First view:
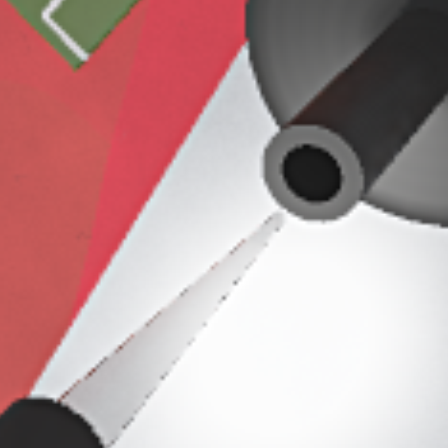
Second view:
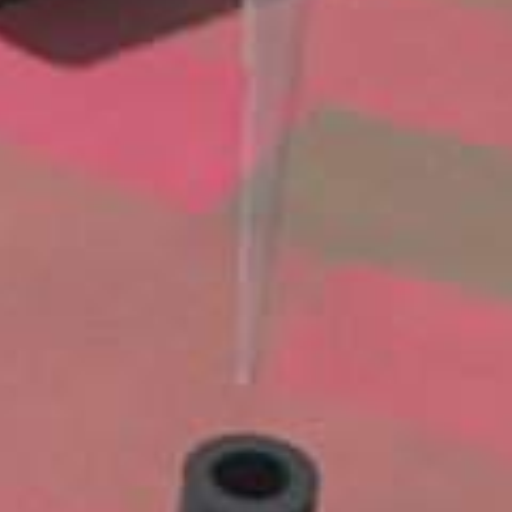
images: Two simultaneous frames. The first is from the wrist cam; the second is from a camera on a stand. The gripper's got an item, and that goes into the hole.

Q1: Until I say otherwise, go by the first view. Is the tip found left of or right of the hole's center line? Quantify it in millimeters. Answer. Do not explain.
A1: 0.0 mm
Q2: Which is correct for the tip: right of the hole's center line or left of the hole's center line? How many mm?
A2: 0.0 mm
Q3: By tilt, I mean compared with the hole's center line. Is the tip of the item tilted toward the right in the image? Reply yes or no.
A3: yes
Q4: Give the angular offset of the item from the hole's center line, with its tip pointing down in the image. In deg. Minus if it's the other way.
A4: -1.9
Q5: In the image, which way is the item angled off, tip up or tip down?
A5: Tip up
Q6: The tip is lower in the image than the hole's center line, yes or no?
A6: Yes
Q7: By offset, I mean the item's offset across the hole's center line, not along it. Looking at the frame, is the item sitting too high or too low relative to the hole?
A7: Too low
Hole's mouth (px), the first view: [311, 174]
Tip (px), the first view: [280, 216]
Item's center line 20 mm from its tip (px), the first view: [207, 293]
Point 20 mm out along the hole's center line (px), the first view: [250, 239]
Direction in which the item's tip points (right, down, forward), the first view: [0.52, -0.28, 0.80]
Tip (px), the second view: [247, 384]
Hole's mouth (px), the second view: [250, 475]
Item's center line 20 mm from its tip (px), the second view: [262, 199]
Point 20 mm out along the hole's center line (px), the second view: [271, 301]
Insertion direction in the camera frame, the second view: [0.02, 0.73, 0.68]
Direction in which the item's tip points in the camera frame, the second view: [0.04, 0.76, 0.65]
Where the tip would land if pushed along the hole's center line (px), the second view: [236, 472]
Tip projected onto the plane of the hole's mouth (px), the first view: [310, 183]
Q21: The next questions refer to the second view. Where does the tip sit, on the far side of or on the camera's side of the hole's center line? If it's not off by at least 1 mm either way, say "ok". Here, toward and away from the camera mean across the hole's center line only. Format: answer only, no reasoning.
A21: ok
